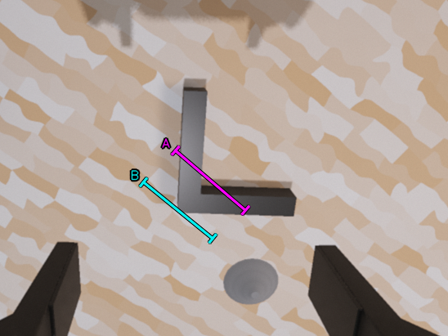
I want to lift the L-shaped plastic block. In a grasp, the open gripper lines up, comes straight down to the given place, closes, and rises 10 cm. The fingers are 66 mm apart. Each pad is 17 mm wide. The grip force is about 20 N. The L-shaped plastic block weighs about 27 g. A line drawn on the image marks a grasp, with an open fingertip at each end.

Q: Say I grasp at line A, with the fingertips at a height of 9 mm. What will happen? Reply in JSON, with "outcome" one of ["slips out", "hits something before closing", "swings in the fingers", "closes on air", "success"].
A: {"outcome": "hits something before closing"}
